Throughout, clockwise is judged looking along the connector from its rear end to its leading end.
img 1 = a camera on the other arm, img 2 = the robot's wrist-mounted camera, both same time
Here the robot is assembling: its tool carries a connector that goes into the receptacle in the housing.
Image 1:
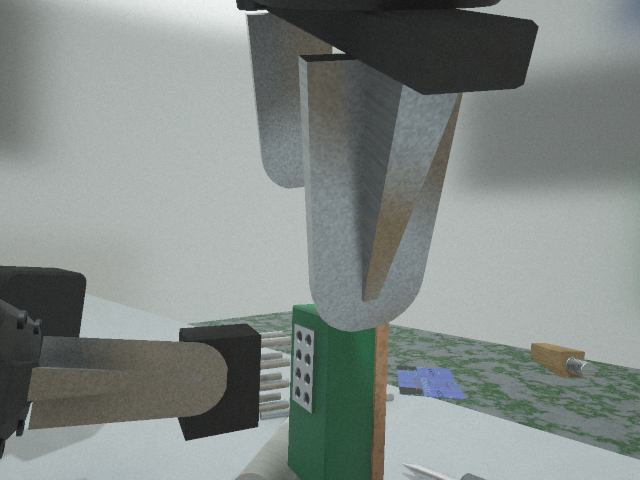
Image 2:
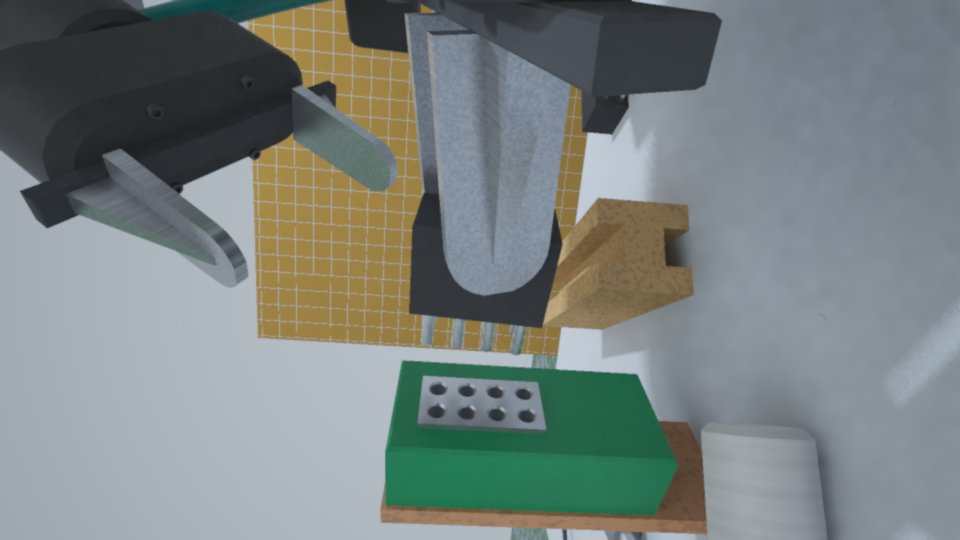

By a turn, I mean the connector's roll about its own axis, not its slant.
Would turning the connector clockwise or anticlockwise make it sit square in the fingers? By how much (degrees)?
17° anticlockwise
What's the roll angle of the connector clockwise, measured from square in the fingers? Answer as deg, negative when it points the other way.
+17
